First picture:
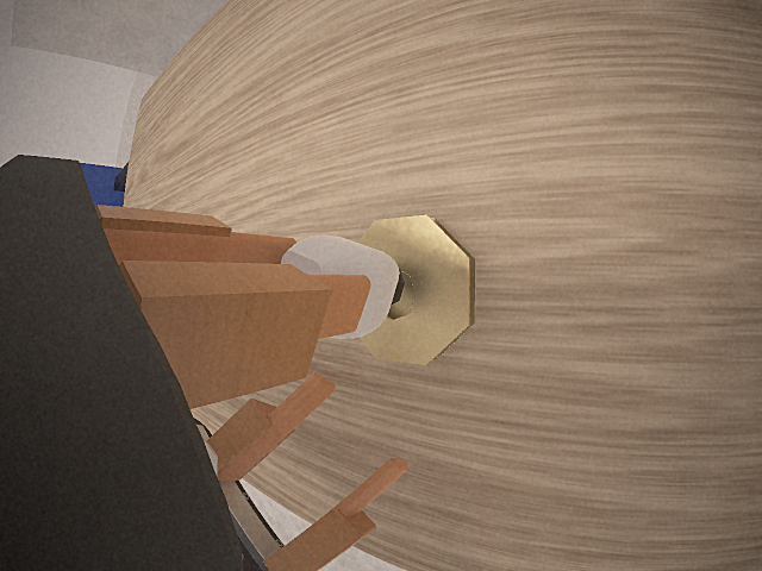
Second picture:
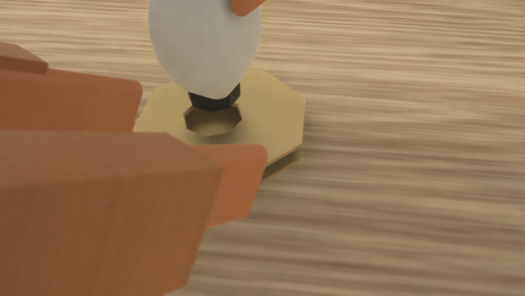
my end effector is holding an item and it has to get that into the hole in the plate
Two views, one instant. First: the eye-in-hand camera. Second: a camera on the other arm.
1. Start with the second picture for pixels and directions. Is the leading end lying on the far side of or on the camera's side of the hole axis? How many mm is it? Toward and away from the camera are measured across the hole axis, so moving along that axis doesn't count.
Far side, 5.2 mm
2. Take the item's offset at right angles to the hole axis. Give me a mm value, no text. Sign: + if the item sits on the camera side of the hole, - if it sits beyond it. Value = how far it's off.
-5.2
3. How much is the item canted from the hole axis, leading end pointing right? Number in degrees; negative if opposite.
0
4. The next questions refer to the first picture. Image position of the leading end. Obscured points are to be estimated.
[385, 284]
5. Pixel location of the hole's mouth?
[392, 294]
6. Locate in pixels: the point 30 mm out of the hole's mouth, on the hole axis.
[358, 296]
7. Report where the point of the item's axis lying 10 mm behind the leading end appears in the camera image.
[374, 284]
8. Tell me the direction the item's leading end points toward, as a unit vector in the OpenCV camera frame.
[0.56, -0.02, 0.83]
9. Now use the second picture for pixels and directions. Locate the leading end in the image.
[214, 96]
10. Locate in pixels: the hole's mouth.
[212, 115]
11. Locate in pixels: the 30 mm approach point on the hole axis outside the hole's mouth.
[206, 61]
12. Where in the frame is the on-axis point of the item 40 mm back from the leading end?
[205, 16]
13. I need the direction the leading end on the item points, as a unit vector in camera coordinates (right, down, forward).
[0.01, 0.72, 0.69]
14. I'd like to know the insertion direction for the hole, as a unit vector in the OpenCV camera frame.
[0.01, 0.72, 0.69]
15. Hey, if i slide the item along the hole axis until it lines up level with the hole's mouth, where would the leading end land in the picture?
[215, 108]
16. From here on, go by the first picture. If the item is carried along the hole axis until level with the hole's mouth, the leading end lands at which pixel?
[392, 283]
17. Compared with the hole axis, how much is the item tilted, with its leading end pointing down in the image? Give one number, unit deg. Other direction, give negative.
0
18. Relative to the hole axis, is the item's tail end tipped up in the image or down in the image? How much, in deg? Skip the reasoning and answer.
0 degrees
